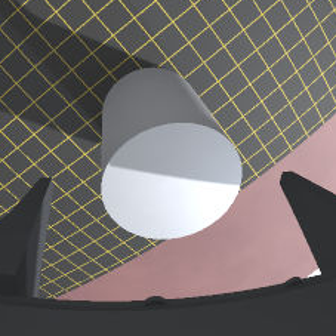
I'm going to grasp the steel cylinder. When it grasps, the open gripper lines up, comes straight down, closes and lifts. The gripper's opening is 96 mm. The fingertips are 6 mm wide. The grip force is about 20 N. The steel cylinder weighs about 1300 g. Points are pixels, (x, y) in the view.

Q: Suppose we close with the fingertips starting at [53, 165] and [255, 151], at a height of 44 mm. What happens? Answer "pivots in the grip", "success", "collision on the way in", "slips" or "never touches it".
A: success
